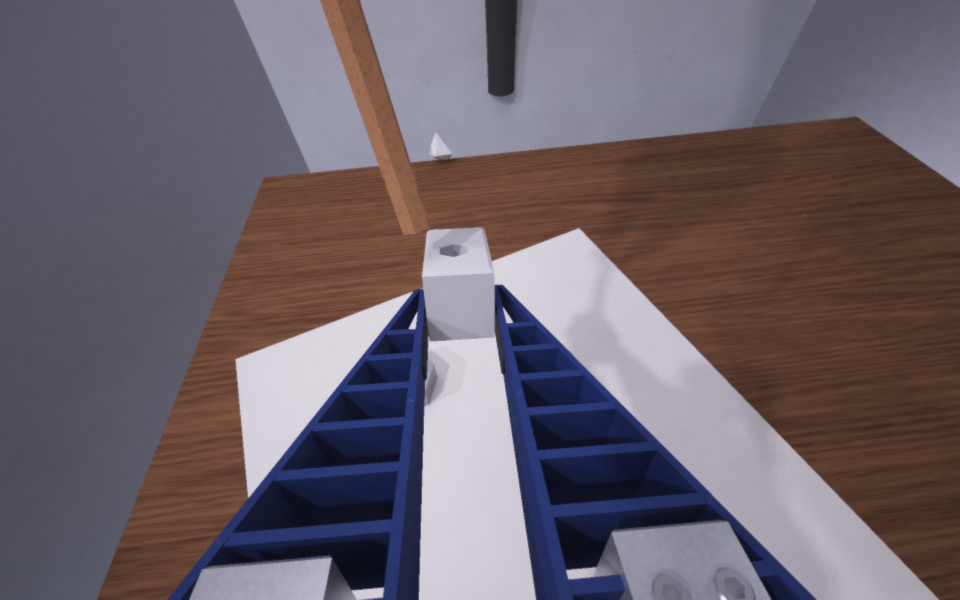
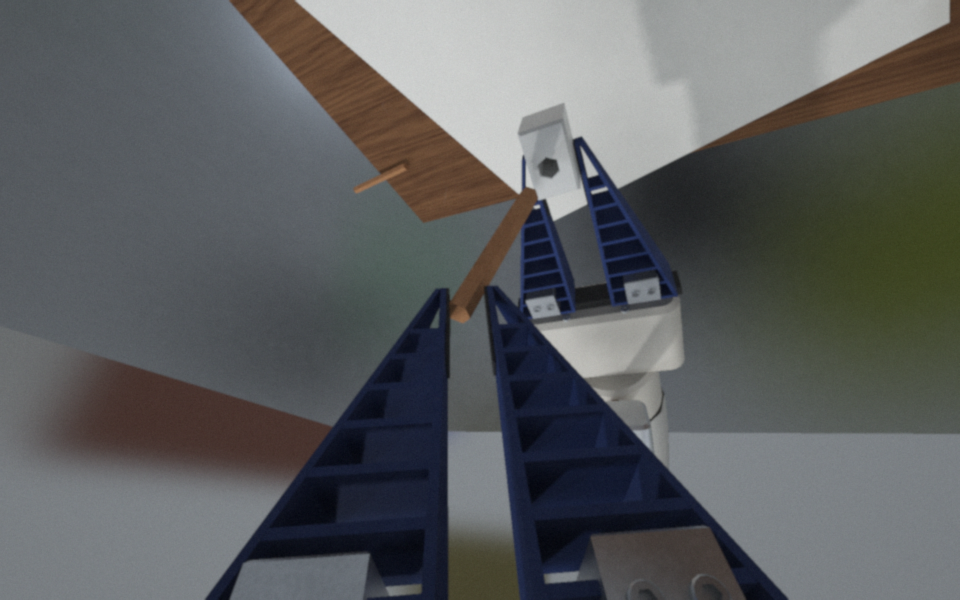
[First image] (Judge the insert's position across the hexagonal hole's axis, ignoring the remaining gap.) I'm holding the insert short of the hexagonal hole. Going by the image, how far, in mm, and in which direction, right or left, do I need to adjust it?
10 mm, right
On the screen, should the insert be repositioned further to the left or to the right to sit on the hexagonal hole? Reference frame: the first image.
It should be repositioned further to the right.
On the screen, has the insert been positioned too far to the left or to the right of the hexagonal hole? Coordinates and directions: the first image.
It has been positioned too far to the left.
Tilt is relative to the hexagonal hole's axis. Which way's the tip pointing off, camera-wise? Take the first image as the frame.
Toward the camera.
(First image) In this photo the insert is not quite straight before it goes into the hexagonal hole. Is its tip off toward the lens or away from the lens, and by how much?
Toward the lens, 2°
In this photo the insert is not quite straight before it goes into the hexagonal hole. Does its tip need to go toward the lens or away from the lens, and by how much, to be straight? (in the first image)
Away from the lens, 2°
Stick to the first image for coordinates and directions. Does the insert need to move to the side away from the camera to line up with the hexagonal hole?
Yes
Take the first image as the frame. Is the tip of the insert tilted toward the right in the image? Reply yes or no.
yes
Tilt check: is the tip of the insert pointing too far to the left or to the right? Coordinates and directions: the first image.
right
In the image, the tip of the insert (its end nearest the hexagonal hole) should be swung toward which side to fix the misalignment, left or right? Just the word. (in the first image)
left
